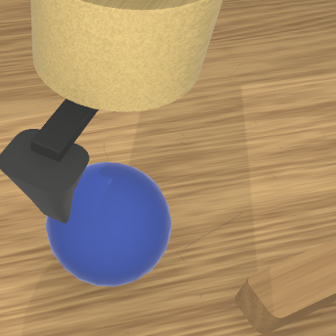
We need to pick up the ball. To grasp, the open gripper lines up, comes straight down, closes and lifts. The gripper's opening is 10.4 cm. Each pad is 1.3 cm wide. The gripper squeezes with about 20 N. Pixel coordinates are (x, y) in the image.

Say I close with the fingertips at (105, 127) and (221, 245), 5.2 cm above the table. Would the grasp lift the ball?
No
